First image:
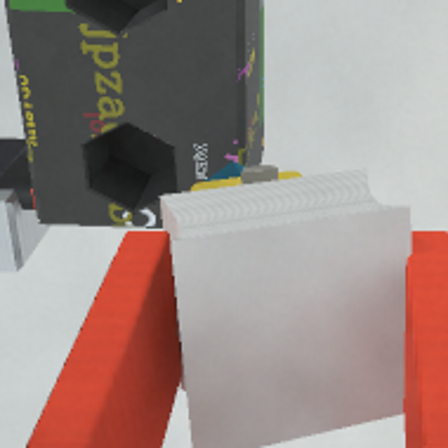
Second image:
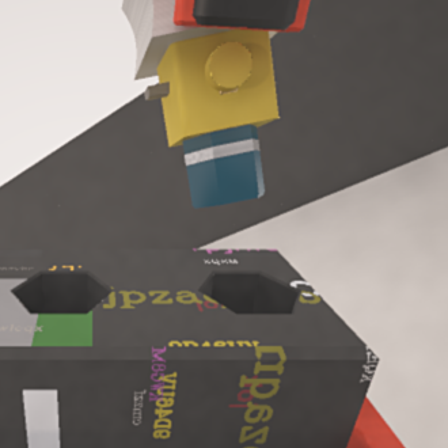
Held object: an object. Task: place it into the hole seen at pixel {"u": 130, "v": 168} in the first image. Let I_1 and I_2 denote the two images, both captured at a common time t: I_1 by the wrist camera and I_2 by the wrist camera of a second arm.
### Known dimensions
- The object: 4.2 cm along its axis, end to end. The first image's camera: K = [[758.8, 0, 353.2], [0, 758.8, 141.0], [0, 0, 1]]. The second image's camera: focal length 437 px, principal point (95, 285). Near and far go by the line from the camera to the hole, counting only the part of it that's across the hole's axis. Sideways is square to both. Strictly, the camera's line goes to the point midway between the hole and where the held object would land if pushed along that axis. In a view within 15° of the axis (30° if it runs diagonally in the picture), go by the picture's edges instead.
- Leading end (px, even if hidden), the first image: (235, 203)
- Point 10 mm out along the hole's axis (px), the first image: (114, 199)
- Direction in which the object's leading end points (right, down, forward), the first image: [-0.31, -0.25, 0.92]
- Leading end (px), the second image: (228, 201)
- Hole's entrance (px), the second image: (249, 290)
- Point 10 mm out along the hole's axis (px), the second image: (260, 234)
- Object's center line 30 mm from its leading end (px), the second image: (206, 37)
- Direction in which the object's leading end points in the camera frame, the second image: [0.20, 0.96, 0.19]
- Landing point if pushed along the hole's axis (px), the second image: (222, 247)
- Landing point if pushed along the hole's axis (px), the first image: (242, 174)
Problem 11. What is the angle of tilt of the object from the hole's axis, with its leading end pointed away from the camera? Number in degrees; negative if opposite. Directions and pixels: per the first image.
+17
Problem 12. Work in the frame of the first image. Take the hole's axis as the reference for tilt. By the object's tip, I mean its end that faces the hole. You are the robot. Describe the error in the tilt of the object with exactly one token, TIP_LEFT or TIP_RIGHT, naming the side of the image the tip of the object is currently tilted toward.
TIP_LEFT
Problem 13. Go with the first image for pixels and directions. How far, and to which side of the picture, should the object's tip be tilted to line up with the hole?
11° to the right
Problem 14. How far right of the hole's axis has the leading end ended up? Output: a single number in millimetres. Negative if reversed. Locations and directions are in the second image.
-6.0
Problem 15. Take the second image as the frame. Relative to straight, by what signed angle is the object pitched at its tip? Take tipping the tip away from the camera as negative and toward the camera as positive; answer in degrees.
+12°
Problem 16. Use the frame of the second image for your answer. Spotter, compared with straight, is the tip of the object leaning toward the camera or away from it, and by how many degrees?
Toward the camera, 12°
